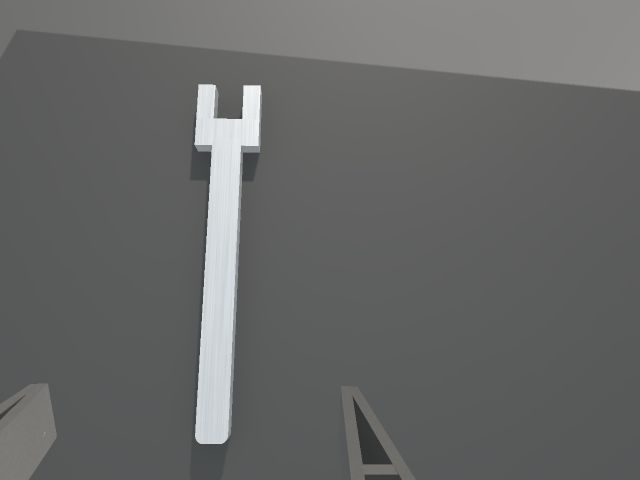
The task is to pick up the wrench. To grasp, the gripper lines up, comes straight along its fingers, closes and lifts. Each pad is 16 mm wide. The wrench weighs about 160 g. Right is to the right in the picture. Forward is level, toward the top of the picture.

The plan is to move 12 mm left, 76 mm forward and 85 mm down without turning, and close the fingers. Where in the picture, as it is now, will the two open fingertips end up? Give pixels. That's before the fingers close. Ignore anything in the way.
(142, 209) and (300, 212)

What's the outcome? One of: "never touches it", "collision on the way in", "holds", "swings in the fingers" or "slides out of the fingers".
holds

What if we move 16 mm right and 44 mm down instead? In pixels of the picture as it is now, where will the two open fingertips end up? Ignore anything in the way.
(166, 393) and (378, 395)

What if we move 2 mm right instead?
(60, 410) and (346, 412)

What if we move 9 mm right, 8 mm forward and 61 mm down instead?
(163, 367) and (353, 369)
